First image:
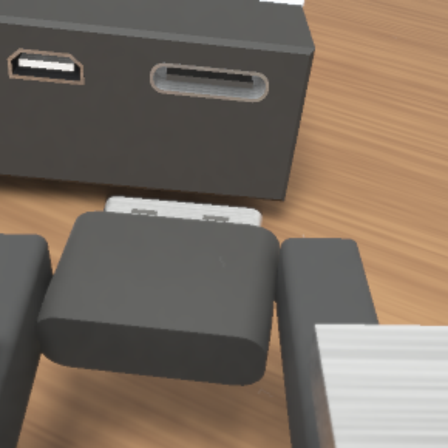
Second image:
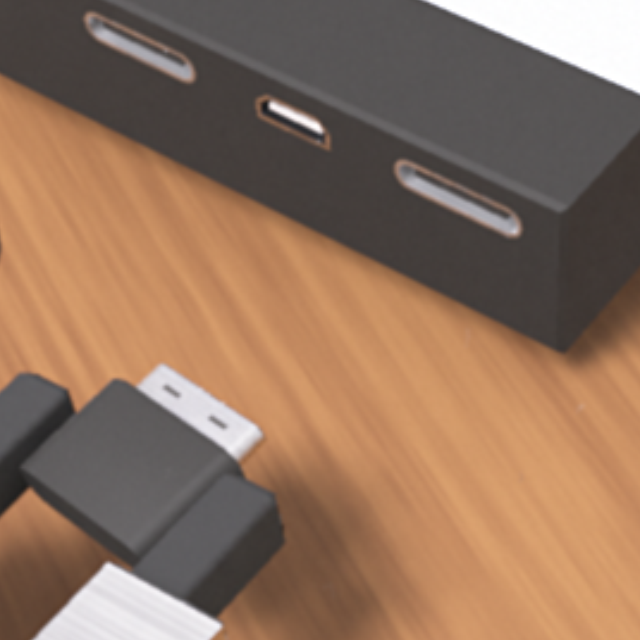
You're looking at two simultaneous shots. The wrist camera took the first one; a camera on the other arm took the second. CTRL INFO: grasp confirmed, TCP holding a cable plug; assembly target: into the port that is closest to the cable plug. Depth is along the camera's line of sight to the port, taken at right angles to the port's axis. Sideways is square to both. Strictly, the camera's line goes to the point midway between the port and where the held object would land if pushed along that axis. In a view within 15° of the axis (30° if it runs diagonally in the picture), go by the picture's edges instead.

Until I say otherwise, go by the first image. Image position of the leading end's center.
x=183, y=213
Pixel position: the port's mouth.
x=209, y=82
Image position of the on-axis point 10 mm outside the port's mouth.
x=209, y=102
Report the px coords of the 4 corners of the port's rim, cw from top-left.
x=154, y=65, x=266, y=76, x=262, y=99, x=153, y=88
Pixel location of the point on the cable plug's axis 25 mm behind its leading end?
x=151, y=341
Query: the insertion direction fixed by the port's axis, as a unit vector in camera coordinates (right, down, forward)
[0.01, -0.69, 0.72]
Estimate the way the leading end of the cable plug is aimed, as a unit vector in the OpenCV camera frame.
[0.14, -0.77, 0.62]
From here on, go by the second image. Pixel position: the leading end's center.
x=212, y=401
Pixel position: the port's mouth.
x=457, y=198
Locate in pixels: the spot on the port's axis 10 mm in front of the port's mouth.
x=422, y=234
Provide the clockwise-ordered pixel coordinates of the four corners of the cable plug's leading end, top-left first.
x=158, y=359, x=261, y=428, x=268, y=444, x=166, y=375
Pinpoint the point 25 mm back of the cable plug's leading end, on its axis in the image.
x=93, y=515
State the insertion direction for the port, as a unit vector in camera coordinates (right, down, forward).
[0.58, -0.66, 0.49]
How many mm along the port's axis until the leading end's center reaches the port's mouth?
58 mm
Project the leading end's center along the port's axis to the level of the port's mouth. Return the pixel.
x=436, y=174
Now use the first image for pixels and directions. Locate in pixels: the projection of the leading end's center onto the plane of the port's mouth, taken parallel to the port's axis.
x=191, y=64
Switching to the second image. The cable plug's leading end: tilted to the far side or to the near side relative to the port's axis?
near side
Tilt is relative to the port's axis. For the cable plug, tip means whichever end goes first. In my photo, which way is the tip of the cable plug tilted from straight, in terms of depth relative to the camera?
Toward the camera
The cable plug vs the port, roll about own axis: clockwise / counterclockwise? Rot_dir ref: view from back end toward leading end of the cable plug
counterclockwise
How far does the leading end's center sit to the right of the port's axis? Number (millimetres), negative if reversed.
-5
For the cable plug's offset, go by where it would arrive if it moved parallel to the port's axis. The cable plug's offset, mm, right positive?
-5 mm
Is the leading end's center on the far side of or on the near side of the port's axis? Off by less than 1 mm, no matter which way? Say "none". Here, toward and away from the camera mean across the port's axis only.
none
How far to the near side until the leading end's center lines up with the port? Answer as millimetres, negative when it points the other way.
-1
